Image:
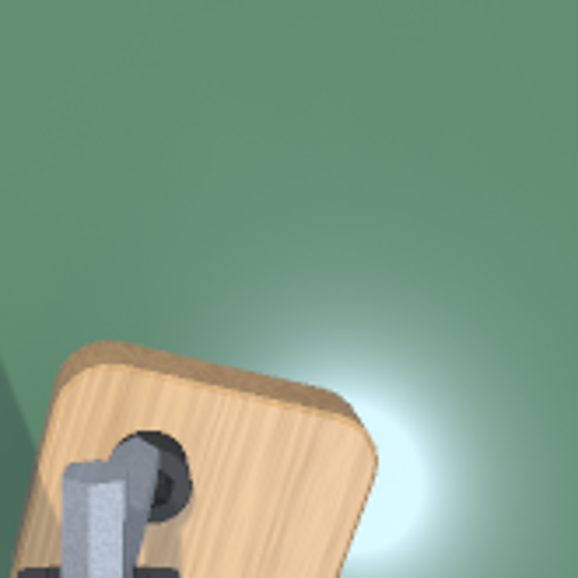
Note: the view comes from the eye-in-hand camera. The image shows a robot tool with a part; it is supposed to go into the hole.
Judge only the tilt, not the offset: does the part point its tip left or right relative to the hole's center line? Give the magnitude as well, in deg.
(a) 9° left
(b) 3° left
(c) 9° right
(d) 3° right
c
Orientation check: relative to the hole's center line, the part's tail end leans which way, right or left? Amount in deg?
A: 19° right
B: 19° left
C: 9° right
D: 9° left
D
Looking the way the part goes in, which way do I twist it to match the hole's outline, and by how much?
Clockwise, 13°
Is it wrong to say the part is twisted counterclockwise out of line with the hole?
No
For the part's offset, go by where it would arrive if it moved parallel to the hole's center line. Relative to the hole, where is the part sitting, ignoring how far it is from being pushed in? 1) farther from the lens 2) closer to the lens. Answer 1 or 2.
2
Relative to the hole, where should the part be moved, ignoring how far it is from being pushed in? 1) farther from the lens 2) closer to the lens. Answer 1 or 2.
1
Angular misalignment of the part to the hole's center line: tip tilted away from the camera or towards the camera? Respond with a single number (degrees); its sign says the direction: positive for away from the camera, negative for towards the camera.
3
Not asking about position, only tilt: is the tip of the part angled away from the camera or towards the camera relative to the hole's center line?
Away
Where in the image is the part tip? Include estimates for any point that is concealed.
(136, 459)
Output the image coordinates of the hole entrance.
(151, 488)
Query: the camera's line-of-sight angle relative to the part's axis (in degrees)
22°
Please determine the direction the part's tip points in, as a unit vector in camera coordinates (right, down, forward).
[0.16, -0.35, 0.92]
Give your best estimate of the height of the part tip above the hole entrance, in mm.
32 mm
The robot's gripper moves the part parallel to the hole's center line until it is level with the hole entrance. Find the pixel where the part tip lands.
(125, 389)
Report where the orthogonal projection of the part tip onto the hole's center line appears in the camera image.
(165, 571)
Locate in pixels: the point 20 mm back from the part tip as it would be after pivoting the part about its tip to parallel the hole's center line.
(144, 516)
